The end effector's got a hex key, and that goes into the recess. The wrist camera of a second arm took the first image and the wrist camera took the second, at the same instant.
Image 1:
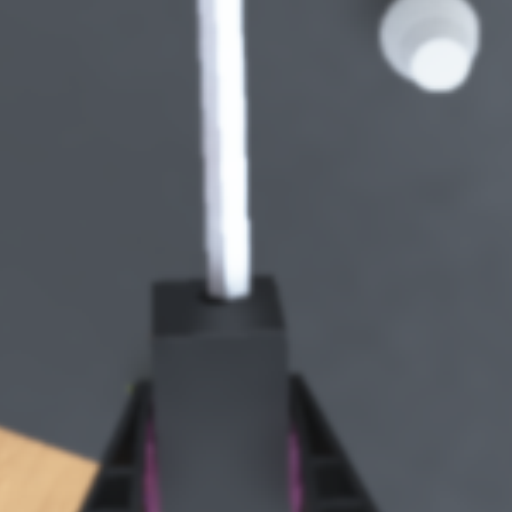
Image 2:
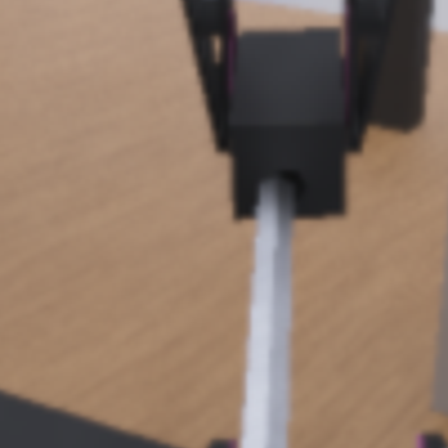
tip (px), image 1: (229, 290)
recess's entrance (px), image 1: (216, 296)
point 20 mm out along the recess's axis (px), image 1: (211, 179)
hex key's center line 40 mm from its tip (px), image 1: (221, 49)
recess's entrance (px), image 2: (288, 186)
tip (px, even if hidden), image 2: (276, 191)
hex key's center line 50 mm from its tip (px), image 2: (267, 371)
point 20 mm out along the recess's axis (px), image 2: (286, 245)
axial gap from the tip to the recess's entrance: 0 mm
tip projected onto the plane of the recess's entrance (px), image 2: (276, 190)
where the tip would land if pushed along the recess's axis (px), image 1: (229, 293)

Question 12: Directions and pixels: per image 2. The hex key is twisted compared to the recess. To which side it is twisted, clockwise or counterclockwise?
Counterclockwise

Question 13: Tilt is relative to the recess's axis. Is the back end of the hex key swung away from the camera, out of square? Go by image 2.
Yes

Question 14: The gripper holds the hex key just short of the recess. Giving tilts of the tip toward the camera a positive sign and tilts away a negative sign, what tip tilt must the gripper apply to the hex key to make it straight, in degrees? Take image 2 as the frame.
-2°

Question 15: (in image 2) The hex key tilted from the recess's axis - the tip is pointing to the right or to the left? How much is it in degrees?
0 deg

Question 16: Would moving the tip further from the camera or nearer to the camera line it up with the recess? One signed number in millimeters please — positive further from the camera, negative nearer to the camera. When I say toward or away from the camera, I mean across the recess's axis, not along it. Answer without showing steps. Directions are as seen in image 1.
-1
